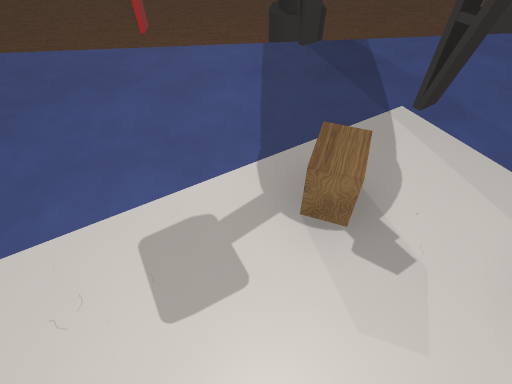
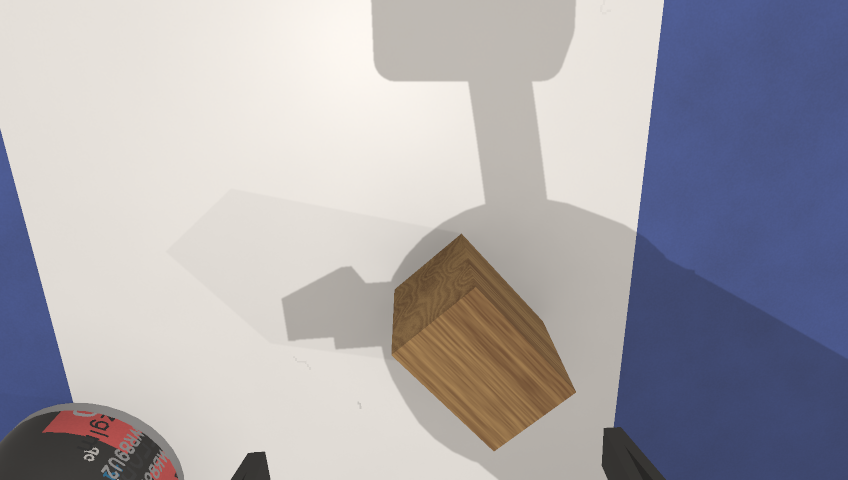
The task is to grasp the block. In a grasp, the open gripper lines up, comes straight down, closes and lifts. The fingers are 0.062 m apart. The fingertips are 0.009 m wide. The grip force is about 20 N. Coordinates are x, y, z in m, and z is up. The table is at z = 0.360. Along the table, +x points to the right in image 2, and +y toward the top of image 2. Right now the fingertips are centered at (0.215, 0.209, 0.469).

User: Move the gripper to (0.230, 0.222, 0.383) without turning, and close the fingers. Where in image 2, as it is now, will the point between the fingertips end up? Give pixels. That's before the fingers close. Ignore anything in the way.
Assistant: (472, 235)

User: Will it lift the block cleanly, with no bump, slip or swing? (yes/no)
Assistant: no

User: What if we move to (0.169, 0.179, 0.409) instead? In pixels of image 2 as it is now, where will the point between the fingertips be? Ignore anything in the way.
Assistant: (274, 402)

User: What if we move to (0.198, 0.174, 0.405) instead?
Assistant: (370, 404)

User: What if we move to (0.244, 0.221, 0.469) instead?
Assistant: (598, 403)

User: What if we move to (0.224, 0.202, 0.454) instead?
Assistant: (476, 434)

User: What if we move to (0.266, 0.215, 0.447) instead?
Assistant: (664, 358)

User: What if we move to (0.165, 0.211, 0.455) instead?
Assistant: (191, 408)

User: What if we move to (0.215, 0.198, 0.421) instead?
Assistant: (427, 365)
